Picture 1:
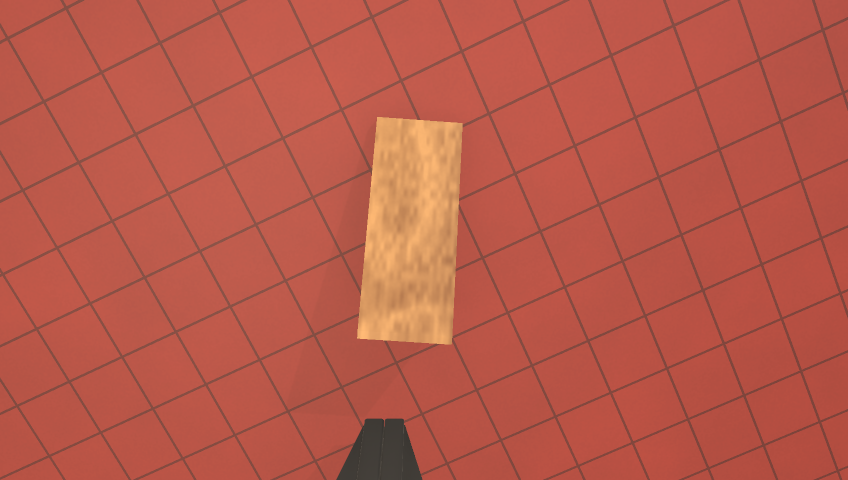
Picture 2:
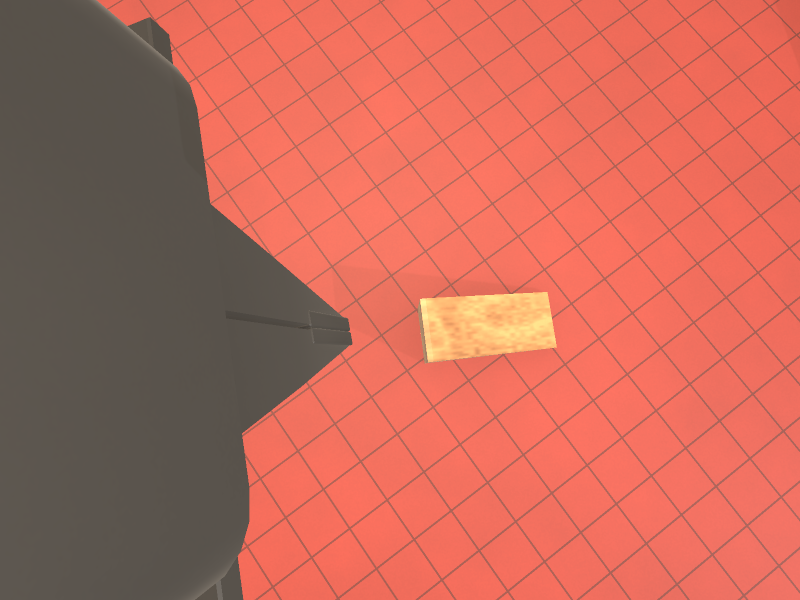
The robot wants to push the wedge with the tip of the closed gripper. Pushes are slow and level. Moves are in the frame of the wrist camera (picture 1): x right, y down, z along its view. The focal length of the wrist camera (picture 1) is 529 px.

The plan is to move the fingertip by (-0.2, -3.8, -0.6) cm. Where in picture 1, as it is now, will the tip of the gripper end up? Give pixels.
(375, 295)

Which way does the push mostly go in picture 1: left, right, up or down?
up

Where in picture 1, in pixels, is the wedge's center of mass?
(411, 248)

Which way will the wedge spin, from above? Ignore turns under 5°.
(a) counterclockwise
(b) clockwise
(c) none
b
